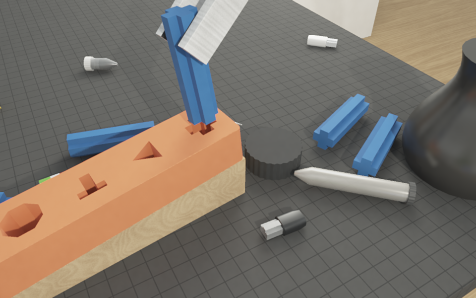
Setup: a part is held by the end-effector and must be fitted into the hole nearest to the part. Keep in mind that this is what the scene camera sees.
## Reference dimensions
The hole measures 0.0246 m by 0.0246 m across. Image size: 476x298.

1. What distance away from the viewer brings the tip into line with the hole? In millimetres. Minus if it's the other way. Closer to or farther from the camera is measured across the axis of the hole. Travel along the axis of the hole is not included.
0.7
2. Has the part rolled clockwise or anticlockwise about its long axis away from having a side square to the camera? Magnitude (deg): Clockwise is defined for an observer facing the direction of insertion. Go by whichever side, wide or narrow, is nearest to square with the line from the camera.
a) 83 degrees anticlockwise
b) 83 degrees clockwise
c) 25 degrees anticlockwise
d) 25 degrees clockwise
c
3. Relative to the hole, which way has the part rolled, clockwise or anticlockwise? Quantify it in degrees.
0 degrees
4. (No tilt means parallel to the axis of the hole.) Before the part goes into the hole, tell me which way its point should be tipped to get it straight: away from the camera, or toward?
Away
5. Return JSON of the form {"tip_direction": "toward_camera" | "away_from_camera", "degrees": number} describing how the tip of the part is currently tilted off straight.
{"tip_direction": "toward_camera", "degrees": 7}
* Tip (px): (203, 116)
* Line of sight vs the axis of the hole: 50 degrees
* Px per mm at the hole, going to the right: 1.2
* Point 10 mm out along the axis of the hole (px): (198, 115)
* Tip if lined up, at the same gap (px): (199, 117)
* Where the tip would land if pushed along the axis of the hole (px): (204, 124)
